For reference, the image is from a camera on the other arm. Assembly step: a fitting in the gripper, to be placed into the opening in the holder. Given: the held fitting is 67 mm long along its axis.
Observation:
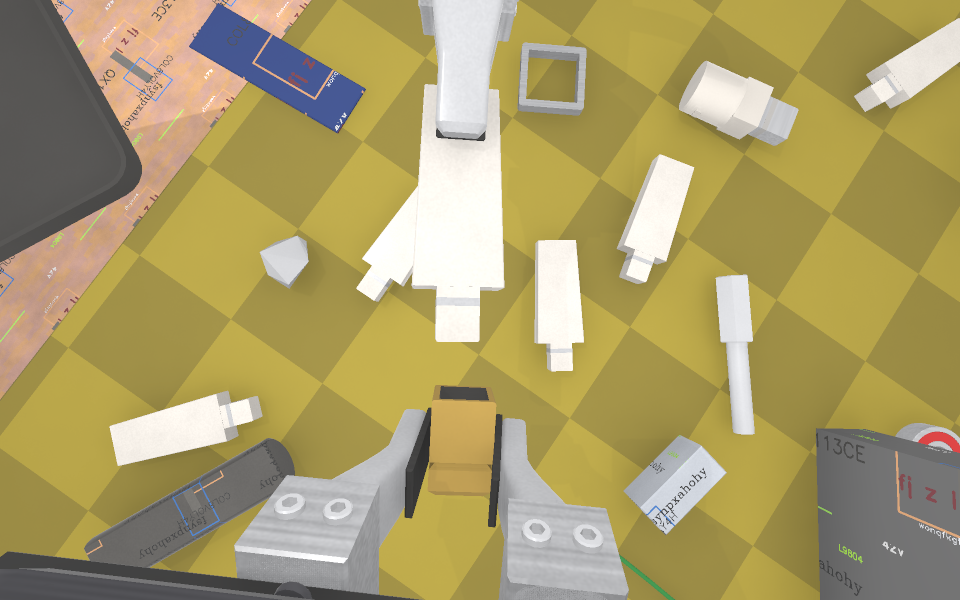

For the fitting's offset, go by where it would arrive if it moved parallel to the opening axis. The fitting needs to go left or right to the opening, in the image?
Right
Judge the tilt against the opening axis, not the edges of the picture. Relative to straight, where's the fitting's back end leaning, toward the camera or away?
It's leaning away from the camera.
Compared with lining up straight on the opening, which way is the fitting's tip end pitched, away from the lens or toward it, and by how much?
Toward the lens, 7°
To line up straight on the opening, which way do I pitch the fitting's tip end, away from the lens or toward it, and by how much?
Away from the lens, 7°
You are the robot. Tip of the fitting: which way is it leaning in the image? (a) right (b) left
a
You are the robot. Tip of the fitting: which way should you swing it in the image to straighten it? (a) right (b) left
b
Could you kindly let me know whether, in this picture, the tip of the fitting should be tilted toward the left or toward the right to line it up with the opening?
The tip should be tilted toward the left.
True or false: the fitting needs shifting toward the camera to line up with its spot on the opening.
True
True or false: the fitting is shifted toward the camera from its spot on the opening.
False
